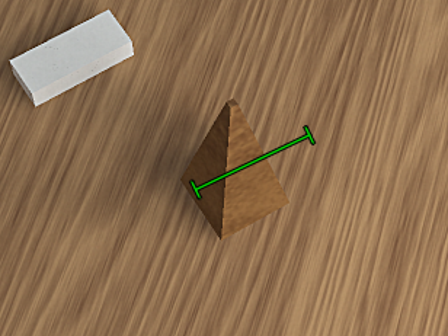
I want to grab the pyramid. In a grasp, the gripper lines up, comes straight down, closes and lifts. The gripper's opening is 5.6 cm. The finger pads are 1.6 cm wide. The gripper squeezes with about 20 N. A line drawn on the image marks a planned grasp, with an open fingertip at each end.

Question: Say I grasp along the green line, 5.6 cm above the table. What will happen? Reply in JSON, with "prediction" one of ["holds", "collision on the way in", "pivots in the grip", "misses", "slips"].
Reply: {"prediction": "misses"}
